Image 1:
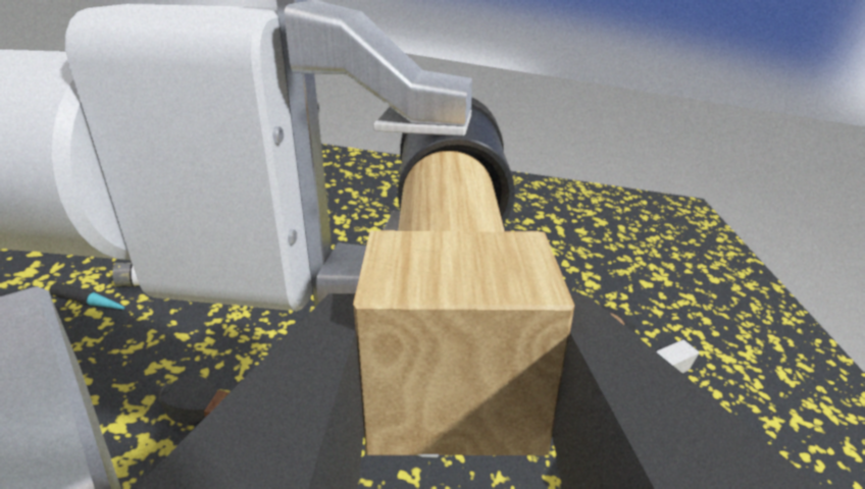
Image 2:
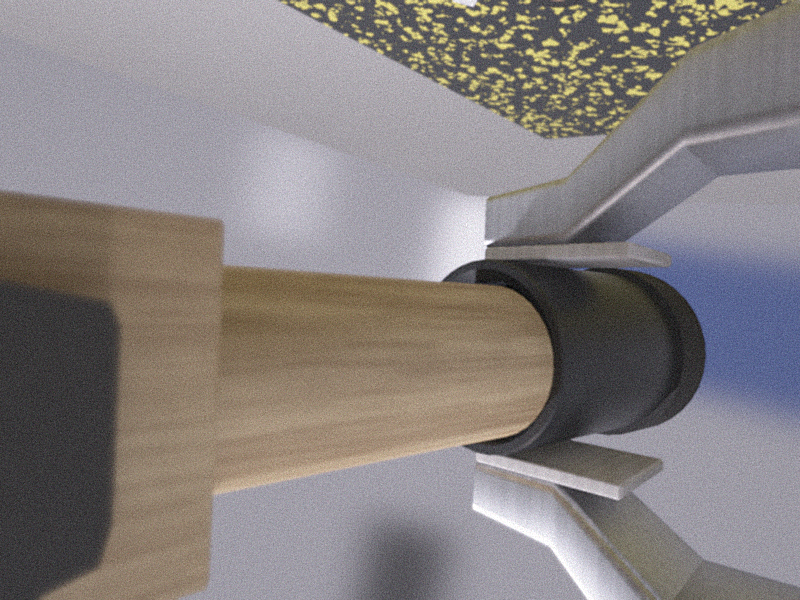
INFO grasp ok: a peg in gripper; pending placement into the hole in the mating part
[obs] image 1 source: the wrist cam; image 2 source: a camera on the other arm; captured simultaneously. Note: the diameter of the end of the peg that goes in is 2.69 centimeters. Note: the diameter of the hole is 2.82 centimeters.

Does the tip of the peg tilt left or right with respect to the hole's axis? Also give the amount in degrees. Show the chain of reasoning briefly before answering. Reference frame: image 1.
Tip at [447, 194]
50 mm back along its center line: [453, 285]
If it were straight, that would be at [453, 285]
The difference has a component of 0.0 px left
At about 4.62 px/mm, that's 0.0 / 4.62 = 0.0 mm
Its back end leans asin(0.0 / 50) = 0° that way
=> 0 degrees
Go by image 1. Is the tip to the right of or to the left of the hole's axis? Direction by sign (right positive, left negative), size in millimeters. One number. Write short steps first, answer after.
Tip at [447, 194], hole at [456, 195]
Gap along the axis ≈ 0.2 mm
Pushed straight in, it lands at [447, 194]
Its miss has a component of 8.1 px left
Scale that way ≈ 3.31 px/mm
Offset = 8.1 / 3.31 = 2.4 mm
=> -2.4
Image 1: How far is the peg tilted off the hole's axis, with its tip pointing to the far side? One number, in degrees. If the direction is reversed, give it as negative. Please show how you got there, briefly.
Tip at [447, 194]
50 mm back along its center line: [453, 285]
If it were straight, that would be at [453, 285]
The difference has a component of 0.0 px to the far side
At about 3.87 px/mm, that's 0.0 / 3.87 = 0.0 mm
Its back end leans asin(0.0 / 50) = 0° that way
=> 0
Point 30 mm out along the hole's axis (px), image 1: [460, 243]
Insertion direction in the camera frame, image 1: [0.00, -0.48, 0.88]
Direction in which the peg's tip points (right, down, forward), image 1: [0.00, -0.48, 0.88]
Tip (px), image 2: [489, 360]
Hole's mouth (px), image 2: [479, 355]
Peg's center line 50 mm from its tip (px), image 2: [214, 375]
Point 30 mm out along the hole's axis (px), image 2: [342, 362]
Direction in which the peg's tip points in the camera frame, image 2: [0.77, 0.03, 0.64]
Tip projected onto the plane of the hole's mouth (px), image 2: [489, 360]
